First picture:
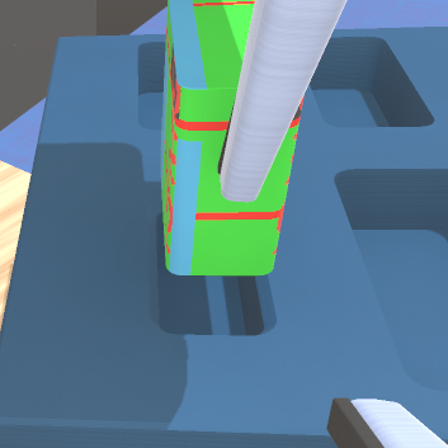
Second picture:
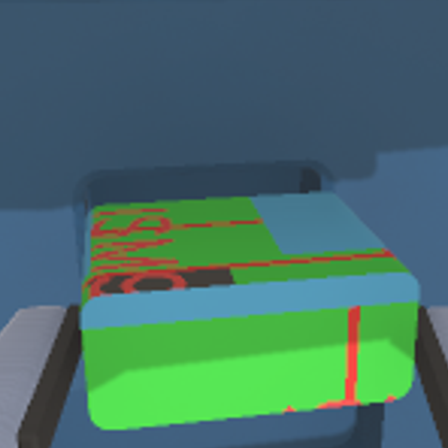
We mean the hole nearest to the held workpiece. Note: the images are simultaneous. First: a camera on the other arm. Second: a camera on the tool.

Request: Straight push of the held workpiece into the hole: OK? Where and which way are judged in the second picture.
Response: Yes. It's lined up and straight, so slide it straight in.
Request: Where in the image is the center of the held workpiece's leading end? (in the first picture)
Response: [211, 209]
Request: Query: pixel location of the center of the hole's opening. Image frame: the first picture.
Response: [205, 259]
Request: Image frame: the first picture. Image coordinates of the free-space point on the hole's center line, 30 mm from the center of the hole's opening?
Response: [220, 122]
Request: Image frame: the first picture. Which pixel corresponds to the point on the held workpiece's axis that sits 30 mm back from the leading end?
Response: [226, 57]
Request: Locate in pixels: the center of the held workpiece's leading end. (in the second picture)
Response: [218, 251]
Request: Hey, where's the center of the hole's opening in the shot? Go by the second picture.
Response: [208, 227]
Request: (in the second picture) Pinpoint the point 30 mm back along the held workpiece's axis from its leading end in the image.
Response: [250, 335]
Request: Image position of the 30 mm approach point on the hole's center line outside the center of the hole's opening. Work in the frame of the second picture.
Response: [237, 298]
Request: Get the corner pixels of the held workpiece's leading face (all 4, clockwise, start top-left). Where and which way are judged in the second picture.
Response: [84, 205], [342, 190], [338, 293], [93, 313]
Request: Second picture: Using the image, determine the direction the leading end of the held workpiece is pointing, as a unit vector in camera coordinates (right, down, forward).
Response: [-0.18, -0.36, 0.92]
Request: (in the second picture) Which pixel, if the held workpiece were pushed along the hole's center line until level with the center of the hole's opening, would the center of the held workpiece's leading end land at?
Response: [208, 227]
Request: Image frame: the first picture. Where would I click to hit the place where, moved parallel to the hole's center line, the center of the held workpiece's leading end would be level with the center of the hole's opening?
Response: [205, 259]
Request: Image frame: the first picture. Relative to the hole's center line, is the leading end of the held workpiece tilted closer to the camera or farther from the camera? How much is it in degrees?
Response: farther, 0.9°
